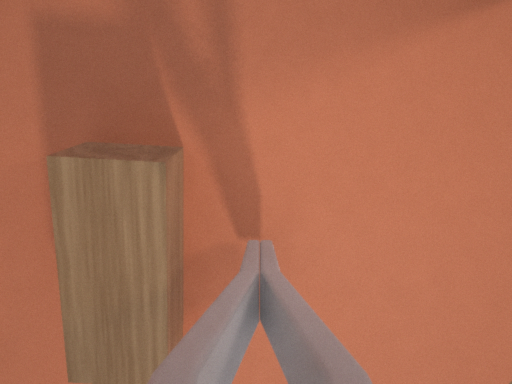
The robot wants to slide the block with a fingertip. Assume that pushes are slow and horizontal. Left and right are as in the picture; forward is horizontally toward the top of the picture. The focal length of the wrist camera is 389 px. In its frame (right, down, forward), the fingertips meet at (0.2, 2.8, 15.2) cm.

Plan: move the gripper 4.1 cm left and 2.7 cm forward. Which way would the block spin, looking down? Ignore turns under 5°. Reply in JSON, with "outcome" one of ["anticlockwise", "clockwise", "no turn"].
{"outcome": "anticlockwise"}

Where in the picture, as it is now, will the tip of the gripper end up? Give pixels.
(151, 198)

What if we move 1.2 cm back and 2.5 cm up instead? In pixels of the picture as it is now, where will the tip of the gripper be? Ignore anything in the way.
(259, 331)
